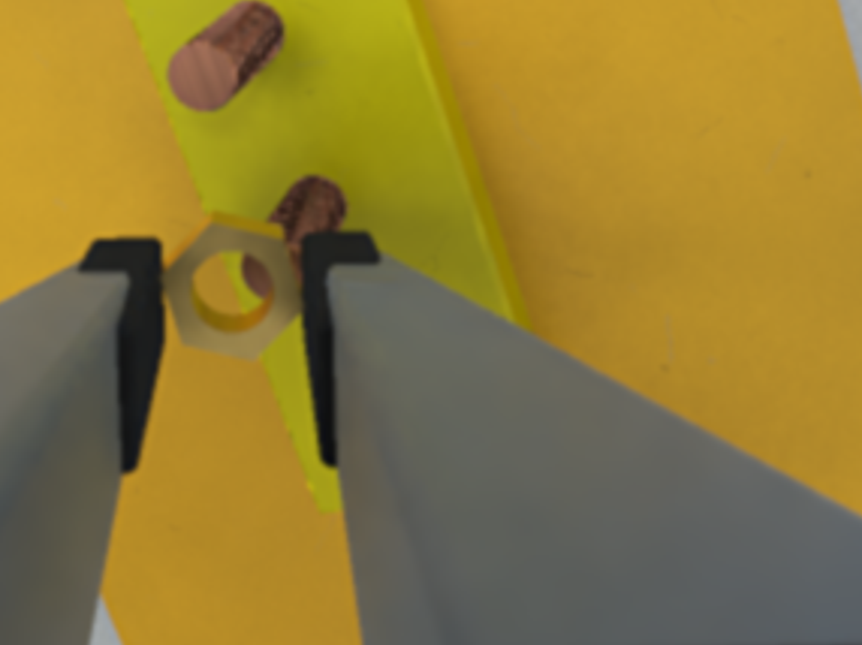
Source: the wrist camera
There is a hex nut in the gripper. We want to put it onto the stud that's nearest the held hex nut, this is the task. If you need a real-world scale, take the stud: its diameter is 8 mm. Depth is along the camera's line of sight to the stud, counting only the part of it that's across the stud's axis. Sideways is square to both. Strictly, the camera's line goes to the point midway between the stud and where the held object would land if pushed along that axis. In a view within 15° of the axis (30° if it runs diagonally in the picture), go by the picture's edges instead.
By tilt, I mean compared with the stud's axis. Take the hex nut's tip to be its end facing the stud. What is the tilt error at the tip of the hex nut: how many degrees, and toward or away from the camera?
19° away from the camera
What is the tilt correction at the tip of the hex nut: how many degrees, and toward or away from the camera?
19° toward the camera
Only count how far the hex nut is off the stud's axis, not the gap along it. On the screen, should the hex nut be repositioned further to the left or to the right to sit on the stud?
It should be repositioned further to the right.
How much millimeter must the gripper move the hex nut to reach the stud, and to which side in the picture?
3.3 mm to the right
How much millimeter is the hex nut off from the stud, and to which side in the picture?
3.3 mm to the left
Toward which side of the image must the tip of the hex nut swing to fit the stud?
Right
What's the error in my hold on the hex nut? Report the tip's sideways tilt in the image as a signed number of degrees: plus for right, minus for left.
-8°
